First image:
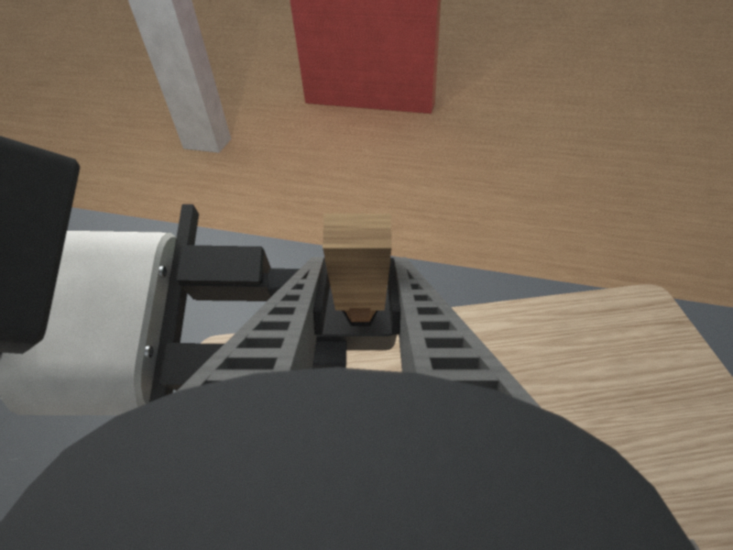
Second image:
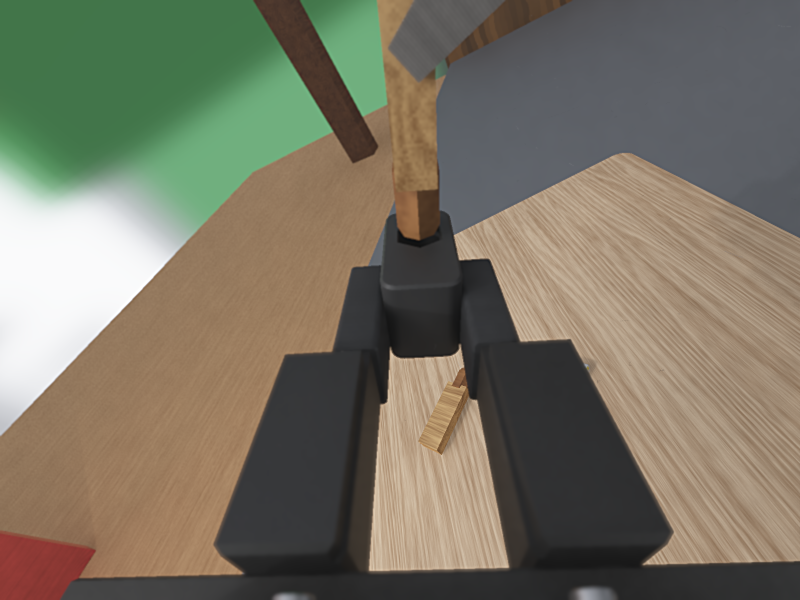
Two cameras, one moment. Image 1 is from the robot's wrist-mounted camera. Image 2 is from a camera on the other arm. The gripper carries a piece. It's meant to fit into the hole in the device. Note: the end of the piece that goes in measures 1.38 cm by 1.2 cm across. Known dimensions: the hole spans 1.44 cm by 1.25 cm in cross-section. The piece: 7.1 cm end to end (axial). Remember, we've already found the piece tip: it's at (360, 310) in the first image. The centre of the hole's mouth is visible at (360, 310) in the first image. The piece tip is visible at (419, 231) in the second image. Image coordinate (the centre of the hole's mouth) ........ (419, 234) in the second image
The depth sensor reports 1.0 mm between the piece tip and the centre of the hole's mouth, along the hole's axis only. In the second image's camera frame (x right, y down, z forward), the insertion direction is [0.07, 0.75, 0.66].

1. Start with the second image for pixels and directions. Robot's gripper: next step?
It's lined up and straight, so guide it straight in.
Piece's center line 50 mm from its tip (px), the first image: (358, 261)
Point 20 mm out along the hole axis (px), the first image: (359, 294)
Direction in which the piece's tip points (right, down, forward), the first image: [0.00, 0.37, 0.93]
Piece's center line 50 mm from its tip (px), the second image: (406, 10)
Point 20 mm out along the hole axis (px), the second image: (415, 166)
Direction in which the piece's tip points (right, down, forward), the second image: [0.07, 0.75, 0.66]
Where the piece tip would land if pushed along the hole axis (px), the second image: (419, 234)
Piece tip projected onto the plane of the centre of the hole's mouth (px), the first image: (360, 310)
